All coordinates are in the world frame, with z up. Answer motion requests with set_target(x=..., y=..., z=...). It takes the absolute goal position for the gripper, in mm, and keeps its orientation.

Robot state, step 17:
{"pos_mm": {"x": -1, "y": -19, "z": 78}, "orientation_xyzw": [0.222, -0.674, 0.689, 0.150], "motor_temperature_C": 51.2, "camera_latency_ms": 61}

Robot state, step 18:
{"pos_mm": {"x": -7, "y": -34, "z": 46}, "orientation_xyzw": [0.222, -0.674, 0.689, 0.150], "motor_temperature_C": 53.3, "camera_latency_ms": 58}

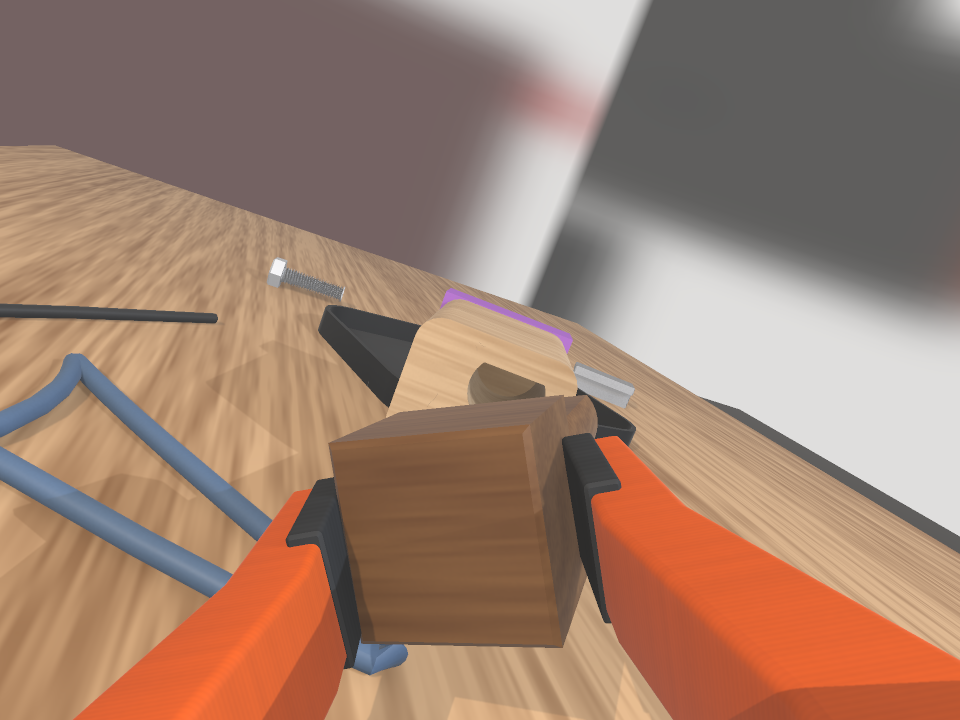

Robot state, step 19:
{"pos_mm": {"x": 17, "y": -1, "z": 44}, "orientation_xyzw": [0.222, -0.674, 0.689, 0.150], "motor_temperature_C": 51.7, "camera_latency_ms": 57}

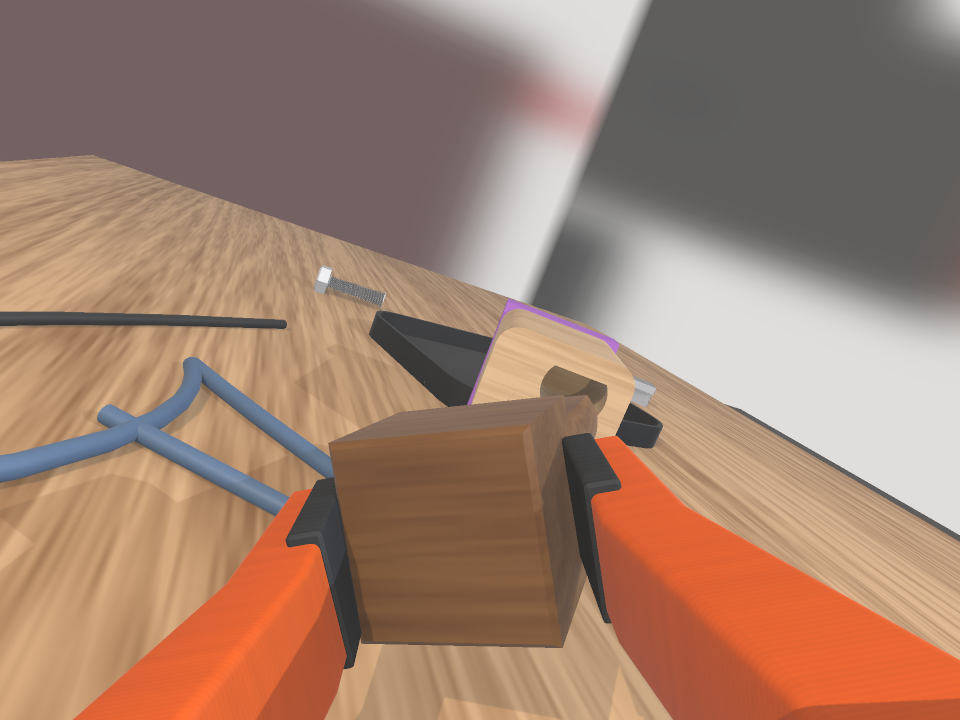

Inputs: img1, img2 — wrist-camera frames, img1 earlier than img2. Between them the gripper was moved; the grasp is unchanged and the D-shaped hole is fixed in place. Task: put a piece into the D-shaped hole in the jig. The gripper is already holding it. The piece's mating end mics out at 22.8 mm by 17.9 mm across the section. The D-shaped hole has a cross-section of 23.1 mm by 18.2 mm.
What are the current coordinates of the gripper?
{"x": 17, "y": -1, "z": 44}
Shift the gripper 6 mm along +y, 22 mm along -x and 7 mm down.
set_target(x=-5, y=5, z=37)
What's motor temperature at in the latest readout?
51.7 C
